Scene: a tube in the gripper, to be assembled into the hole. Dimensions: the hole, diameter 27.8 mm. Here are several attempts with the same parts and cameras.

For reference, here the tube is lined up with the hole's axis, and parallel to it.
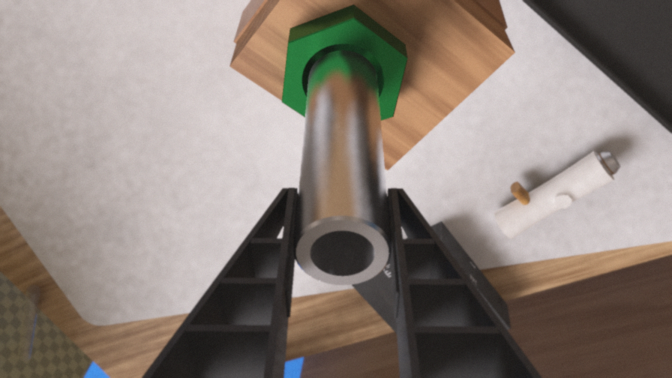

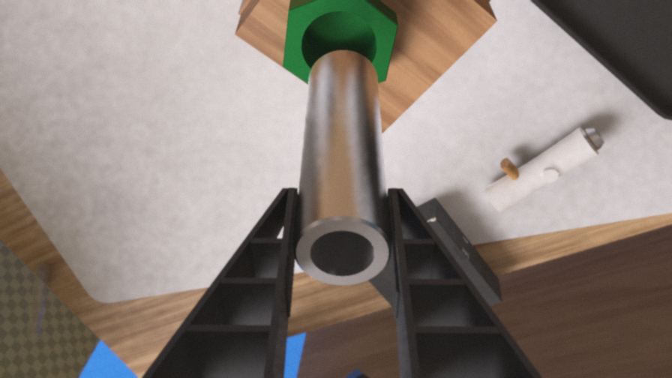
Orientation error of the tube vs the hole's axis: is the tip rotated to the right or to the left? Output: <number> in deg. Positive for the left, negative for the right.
0
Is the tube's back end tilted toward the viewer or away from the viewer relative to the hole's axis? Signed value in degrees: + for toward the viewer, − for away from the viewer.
0
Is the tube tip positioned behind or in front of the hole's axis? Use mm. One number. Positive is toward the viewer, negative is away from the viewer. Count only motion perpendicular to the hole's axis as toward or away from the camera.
0
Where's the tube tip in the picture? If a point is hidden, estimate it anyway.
(343, 81)
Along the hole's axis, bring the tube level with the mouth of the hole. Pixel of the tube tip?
(343, 47)
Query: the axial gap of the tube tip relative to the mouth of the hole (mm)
25

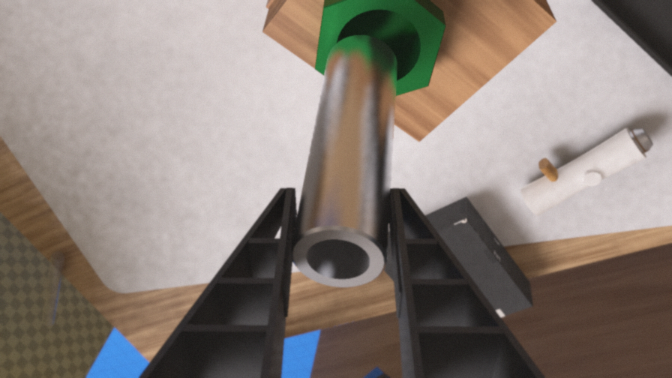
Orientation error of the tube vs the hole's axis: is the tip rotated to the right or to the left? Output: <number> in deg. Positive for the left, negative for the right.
-3
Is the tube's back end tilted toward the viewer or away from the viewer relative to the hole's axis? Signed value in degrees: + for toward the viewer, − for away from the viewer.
-4
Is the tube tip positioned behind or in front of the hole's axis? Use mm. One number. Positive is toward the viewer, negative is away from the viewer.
-4
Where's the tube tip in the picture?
(361, 66)
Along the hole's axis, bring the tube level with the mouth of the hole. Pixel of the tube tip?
(361, 59)
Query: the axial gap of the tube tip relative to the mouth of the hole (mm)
4

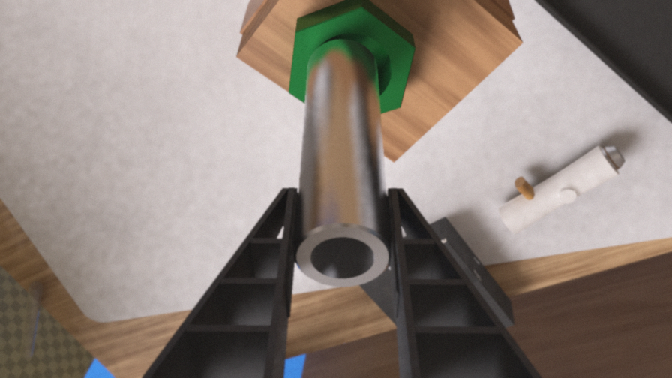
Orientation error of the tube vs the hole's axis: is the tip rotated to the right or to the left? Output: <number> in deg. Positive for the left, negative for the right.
0
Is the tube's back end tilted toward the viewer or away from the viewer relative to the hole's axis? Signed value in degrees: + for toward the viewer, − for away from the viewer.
-4
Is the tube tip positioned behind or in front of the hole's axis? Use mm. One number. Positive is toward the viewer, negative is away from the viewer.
1
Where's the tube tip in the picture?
(342, 70)
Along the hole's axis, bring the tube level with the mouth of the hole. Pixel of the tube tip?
(342, 68)
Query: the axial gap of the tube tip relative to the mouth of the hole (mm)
2

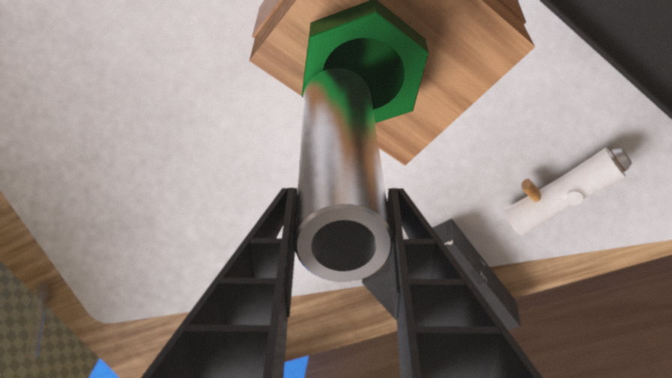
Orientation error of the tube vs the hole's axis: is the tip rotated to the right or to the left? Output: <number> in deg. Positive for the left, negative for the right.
2
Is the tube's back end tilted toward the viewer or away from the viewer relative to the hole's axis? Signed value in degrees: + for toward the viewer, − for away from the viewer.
6
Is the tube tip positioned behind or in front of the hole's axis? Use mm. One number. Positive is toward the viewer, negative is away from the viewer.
-8
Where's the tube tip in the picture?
(337, 100)
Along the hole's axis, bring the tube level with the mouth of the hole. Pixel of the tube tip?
(337, 97)
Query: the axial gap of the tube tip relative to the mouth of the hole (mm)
2

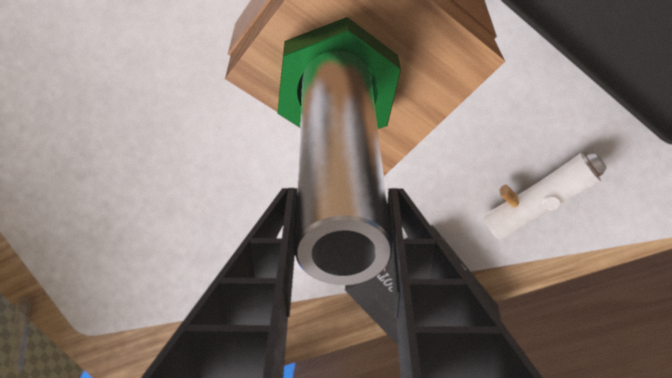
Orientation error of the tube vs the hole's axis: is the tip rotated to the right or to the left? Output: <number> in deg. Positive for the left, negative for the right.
0
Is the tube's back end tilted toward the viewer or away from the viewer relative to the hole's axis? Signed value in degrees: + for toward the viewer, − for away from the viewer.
0
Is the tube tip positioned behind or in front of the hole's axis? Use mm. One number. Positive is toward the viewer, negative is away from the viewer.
4
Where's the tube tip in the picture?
(336, 82)
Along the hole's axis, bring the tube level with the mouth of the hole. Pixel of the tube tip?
(336, 81)
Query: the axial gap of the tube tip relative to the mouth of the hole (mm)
1

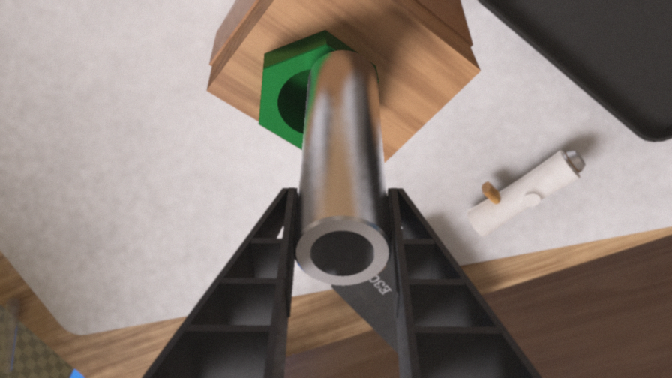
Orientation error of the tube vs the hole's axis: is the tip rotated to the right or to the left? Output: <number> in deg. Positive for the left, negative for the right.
-3
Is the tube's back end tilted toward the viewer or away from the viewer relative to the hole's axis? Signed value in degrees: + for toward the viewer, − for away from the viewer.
1
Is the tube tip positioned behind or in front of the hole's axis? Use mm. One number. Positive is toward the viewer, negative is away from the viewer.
9
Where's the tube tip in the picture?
(342, 81)
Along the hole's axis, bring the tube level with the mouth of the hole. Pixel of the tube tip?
(342, 78)
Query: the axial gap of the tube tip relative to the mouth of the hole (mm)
2
